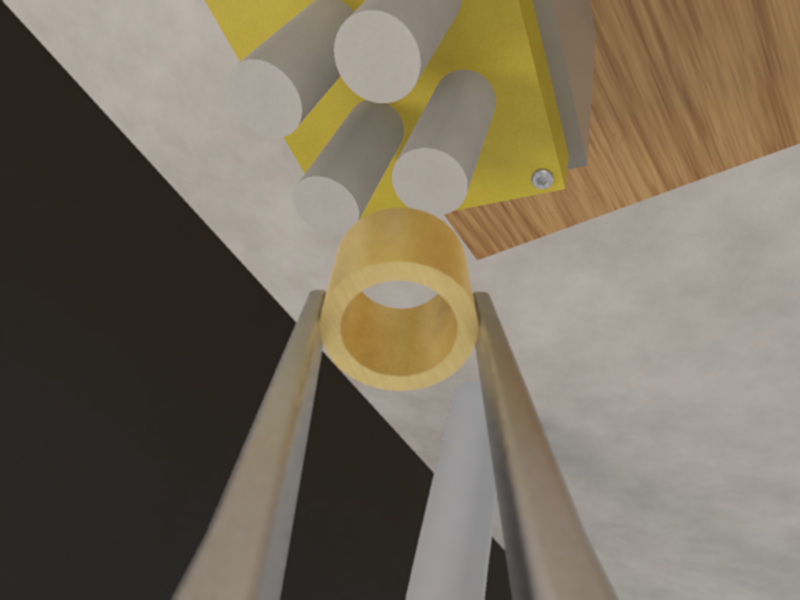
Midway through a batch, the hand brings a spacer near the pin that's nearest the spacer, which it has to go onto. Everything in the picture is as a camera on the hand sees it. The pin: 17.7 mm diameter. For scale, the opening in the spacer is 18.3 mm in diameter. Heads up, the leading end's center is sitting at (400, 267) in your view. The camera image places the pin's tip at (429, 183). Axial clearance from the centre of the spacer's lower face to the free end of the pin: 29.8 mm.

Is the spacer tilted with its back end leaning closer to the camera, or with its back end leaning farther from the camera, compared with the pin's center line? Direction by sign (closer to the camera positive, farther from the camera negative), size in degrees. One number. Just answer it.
17

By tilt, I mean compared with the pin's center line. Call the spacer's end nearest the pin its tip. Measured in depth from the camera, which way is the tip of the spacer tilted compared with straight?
Away from the camera

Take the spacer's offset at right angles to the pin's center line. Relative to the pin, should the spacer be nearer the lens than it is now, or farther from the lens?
Farther

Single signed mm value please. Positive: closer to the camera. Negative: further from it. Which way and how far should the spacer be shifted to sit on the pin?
-1.0

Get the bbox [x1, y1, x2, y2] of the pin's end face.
[391, 148, 467, 215]

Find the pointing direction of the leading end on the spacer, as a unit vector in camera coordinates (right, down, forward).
[0.02, -0.53, 0.85]

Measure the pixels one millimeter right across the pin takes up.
4.4

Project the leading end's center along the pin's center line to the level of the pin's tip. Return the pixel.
(436, 182)

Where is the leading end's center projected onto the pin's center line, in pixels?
(392, 268)
